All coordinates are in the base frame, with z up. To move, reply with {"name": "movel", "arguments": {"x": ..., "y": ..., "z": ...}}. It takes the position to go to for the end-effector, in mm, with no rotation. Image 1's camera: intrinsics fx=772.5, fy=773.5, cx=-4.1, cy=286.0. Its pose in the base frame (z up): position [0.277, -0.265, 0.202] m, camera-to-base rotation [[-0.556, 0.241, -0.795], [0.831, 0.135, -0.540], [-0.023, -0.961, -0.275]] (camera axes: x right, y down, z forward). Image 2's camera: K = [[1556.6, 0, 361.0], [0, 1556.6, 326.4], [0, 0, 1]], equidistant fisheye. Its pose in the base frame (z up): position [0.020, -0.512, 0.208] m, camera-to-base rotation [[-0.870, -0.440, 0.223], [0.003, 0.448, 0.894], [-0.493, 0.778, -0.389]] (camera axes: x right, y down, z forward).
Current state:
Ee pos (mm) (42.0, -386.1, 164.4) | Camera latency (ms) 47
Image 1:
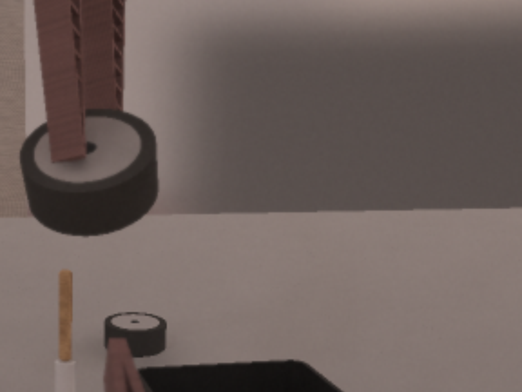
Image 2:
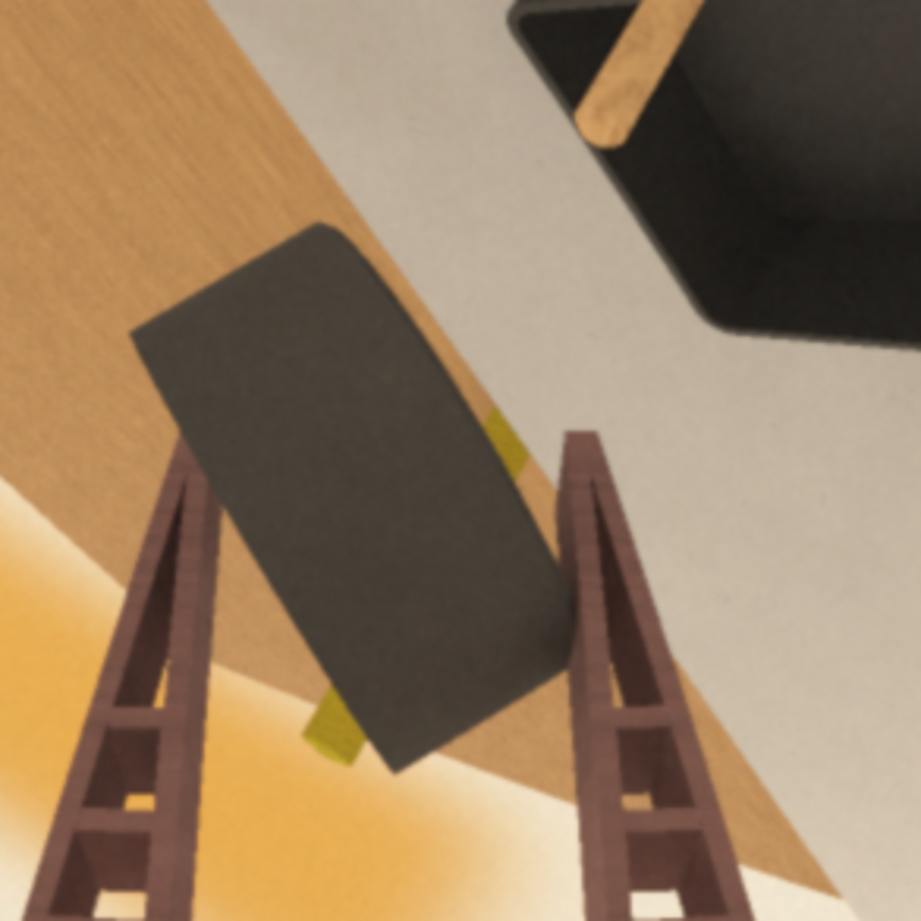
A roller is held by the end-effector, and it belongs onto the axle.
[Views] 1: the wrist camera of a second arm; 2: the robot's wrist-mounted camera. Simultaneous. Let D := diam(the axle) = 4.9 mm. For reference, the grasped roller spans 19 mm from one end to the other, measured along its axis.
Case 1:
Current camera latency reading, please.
47 ms
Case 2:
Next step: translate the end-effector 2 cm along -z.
{"name": "movel", "arguments": {"x": 42.0, "y": -386.1, "z": 144.4}}
